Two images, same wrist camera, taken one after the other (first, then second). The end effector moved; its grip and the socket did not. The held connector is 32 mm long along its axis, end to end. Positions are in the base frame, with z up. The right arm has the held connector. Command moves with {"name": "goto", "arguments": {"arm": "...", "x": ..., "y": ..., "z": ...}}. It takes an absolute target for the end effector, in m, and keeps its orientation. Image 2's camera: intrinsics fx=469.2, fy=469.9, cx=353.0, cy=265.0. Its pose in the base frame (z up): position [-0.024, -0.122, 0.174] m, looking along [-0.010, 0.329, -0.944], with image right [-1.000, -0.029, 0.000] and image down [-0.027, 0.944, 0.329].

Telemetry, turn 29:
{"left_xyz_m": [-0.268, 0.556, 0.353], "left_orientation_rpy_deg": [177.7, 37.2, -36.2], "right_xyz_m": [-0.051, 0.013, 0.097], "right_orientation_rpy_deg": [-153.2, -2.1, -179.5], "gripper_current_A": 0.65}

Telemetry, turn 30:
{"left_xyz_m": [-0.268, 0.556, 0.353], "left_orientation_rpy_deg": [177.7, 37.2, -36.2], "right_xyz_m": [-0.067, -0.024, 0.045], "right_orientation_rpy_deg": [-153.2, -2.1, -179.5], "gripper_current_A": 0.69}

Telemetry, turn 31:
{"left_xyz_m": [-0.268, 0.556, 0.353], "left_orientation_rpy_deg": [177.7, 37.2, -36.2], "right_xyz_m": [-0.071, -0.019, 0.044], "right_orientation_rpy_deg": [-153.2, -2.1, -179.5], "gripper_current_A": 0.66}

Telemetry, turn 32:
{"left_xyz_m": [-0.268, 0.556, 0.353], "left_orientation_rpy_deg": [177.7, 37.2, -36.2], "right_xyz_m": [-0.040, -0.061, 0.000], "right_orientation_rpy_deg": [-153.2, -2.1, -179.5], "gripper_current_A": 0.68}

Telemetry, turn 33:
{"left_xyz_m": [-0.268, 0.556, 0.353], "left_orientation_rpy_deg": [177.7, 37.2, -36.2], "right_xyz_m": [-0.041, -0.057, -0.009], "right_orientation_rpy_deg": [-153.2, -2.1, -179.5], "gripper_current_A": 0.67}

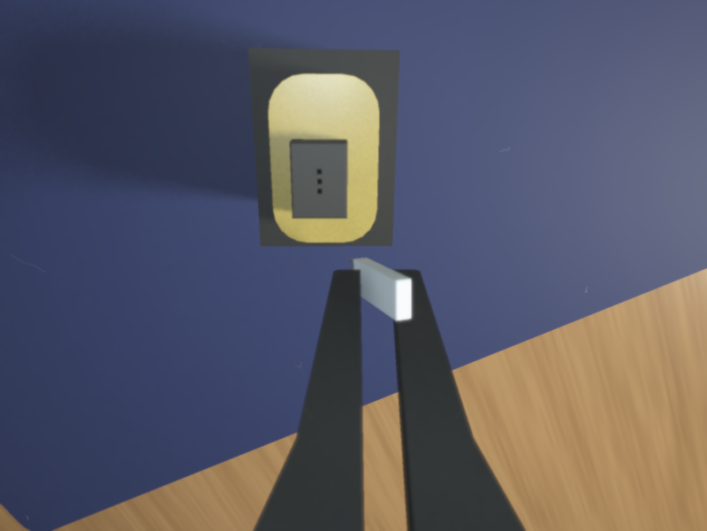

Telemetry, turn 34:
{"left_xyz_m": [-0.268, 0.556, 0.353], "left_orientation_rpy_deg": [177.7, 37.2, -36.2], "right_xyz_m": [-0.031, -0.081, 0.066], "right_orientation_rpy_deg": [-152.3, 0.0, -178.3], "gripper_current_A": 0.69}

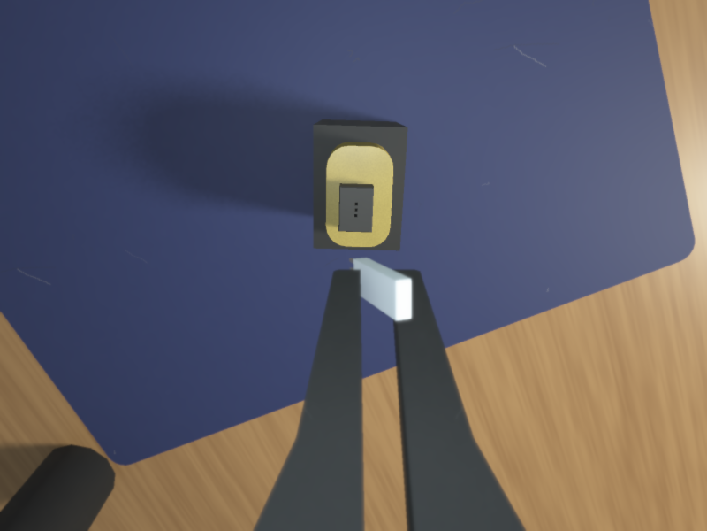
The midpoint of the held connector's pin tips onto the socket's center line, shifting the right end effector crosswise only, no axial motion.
{"name": "goto", "arguments": {"arm": "right", "x": -0.033, "y": -0.080, "z": 0.066}}
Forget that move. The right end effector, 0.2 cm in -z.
{"name": "goto", "arguments": {"arm": "right", "x": -0.031, "y": -0.081, "z": 0.064}}
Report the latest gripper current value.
0.69 A
